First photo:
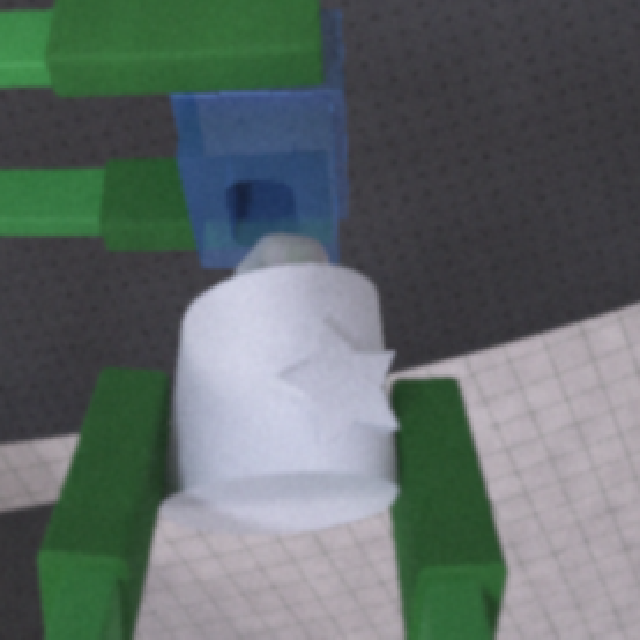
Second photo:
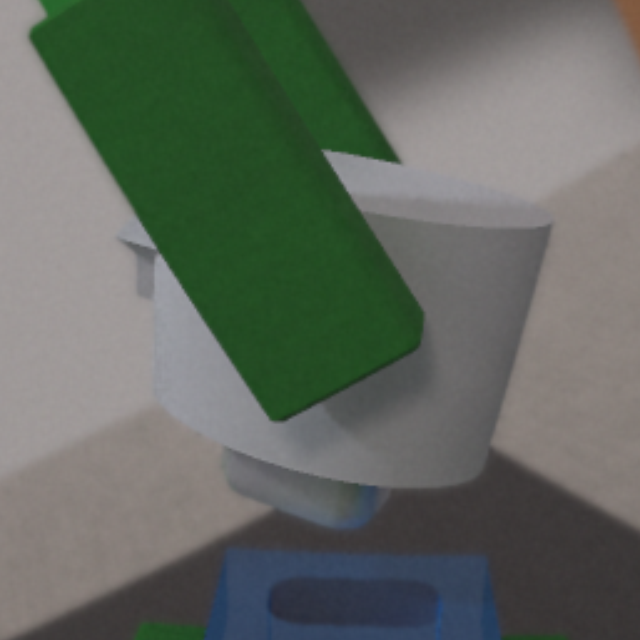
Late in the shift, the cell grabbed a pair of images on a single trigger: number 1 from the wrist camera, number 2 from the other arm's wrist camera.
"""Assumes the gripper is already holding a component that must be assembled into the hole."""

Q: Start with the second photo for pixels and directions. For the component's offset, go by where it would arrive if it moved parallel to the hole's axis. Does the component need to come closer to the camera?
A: Yes.

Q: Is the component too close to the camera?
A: No.

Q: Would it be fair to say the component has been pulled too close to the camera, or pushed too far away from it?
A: pushed

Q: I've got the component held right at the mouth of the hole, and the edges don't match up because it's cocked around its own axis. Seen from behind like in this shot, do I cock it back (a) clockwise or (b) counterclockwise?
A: b

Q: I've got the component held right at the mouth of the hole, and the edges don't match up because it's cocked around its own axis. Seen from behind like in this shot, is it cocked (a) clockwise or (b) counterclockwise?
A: a

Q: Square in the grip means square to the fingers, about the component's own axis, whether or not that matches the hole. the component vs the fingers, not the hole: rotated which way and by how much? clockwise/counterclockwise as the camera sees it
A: clockwise, 19.7°

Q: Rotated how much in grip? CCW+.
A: -19.7°

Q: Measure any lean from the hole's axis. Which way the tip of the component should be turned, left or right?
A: It should be turned to the right.

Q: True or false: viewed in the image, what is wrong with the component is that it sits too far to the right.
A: False

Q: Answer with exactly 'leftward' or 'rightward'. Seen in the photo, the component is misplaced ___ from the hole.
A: leftward
